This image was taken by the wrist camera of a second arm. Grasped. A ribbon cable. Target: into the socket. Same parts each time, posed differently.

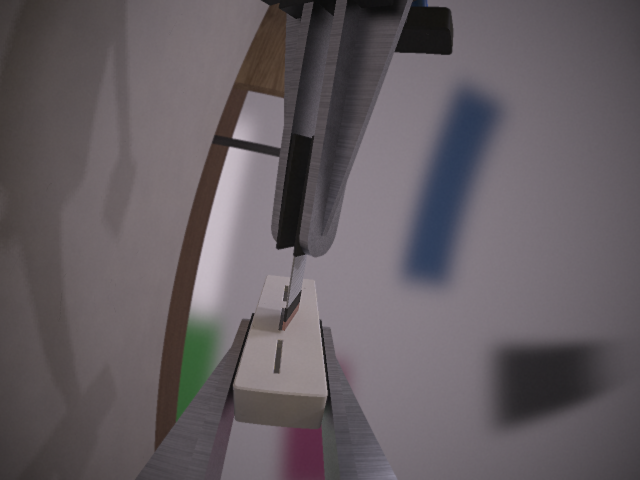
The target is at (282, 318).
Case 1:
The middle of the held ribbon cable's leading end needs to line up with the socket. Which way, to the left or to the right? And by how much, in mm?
3.5 mm left
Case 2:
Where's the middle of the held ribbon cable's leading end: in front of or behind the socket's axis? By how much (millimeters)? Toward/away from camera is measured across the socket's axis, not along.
3.5 mm in front
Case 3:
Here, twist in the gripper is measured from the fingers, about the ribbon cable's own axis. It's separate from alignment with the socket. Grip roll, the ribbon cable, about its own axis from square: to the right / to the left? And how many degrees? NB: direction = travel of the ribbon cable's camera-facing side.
23° right
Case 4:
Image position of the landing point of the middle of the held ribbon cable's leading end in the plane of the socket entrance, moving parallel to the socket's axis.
(290, 322)
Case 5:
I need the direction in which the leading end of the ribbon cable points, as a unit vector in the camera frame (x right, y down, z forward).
[-0.16, 0.95, 0.25]

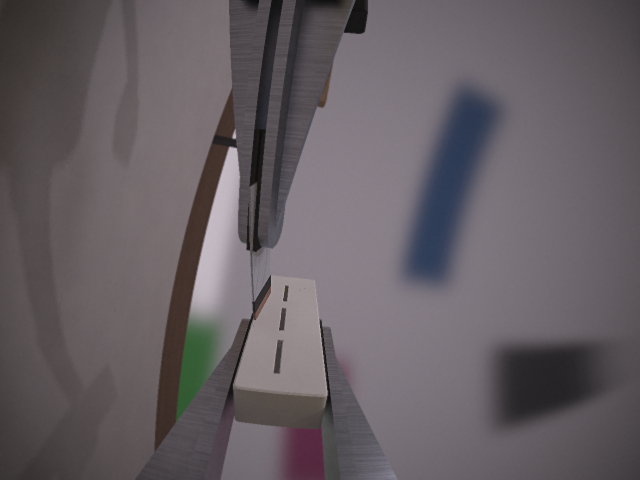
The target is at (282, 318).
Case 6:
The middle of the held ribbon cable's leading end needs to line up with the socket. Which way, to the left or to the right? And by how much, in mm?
9.1 mm right
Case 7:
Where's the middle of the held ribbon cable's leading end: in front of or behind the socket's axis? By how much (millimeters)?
3.6 mm behind
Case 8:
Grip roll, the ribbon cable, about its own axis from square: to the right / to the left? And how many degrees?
0°
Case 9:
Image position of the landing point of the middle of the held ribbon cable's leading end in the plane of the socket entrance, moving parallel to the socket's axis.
(262, 312)
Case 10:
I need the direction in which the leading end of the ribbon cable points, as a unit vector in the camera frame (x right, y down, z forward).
[-0.07, 0.88, 0.48]

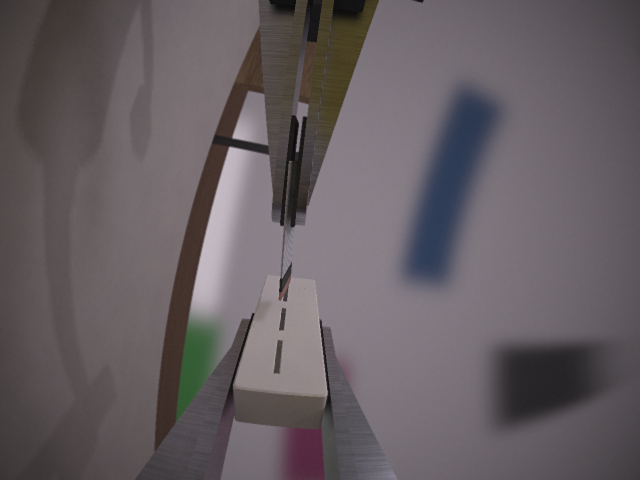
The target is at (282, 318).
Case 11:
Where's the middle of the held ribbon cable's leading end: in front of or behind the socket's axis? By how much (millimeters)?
8.1 mm behind
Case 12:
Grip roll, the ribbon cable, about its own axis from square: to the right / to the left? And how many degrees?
6° left
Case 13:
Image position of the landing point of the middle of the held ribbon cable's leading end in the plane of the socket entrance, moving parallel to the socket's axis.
(283, 309)
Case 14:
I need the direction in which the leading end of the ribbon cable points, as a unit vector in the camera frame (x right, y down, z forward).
[-0.10, 0.95, 0.30]

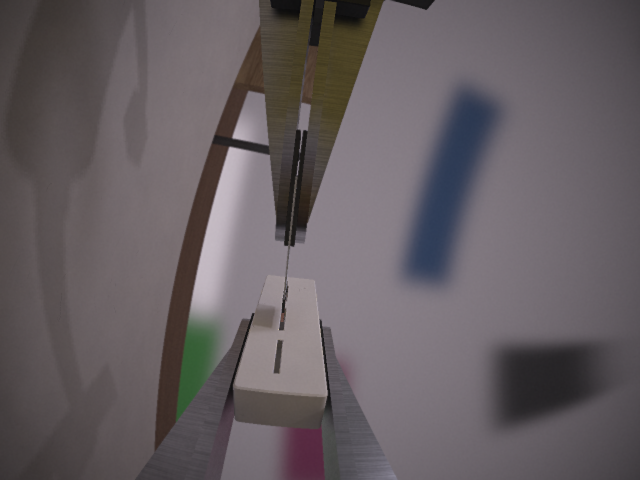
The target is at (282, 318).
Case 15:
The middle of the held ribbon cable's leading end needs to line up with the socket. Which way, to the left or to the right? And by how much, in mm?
0.0 mm
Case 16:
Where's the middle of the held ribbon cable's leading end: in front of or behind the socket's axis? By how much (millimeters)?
0.0 mm
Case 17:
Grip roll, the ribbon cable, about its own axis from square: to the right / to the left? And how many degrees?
0°
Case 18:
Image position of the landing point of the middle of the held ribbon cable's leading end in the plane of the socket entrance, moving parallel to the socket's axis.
(282, 318)
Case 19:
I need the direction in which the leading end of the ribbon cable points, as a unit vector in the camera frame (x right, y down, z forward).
[-0.12, 0.97, 0.23]

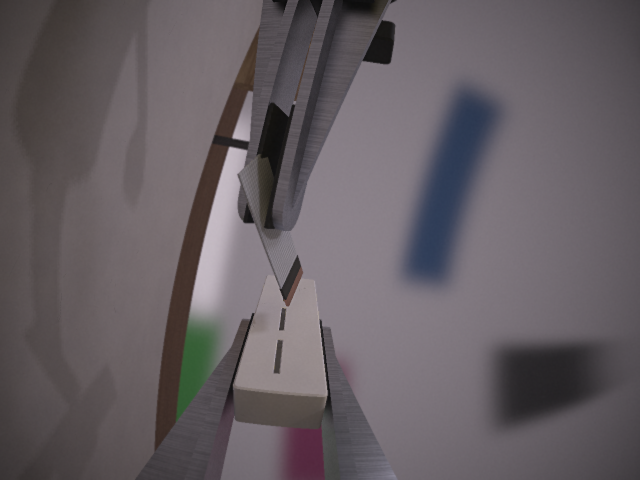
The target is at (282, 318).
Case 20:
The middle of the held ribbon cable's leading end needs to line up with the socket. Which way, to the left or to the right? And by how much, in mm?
4.1 mm left
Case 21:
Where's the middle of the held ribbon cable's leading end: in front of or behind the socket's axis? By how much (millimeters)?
0.3 mm in front
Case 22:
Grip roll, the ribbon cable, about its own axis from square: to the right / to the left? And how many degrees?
5° right
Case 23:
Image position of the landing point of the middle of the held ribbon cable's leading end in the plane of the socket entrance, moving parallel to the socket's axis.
(292, 319)
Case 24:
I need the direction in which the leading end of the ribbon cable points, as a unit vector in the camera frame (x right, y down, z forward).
[0.21, 0.80, 0.57]

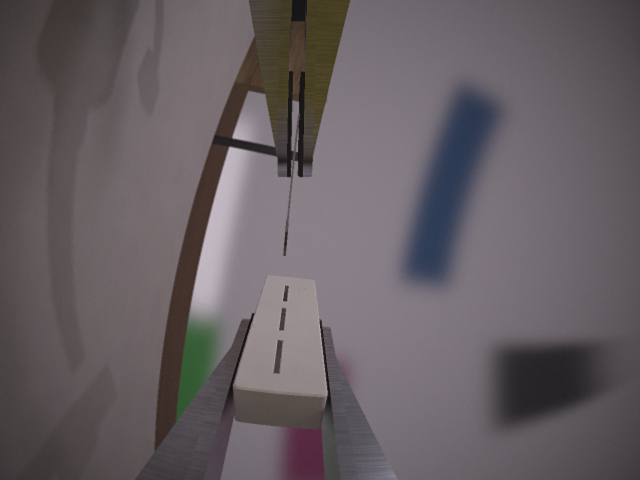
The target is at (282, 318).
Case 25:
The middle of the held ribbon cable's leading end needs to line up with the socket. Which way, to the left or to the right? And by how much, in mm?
1.8 mm right
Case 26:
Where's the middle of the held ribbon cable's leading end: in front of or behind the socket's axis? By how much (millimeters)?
12.1 mm behind
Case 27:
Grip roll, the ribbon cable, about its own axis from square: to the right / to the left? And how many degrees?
1° left
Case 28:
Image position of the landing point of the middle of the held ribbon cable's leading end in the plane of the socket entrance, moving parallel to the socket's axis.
(279, 305)
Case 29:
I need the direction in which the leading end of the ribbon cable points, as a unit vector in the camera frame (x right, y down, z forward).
[-0.12, 0.94, 0.32]

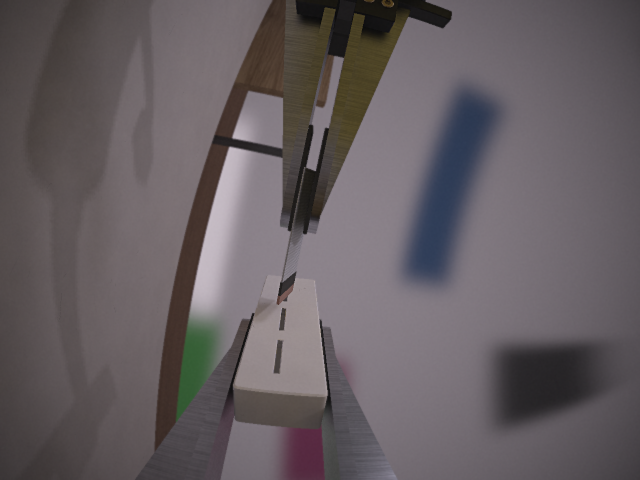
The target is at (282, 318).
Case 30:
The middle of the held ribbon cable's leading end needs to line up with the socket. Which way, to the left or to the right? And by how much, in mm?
0.2 mm left
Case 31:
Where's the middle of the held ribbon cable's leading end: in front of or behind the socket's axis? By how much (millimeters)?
6.6 mm behind
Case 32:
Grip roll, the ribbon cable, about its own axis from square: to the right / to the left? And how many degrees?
13° left
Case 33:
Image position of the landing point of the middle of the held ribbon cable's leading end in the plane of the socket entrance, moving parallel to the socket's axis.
(283, 311)
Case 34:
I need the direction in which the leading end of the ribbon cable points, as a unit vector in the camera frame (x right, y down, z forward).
[-0.20, 0.96, 0.18]
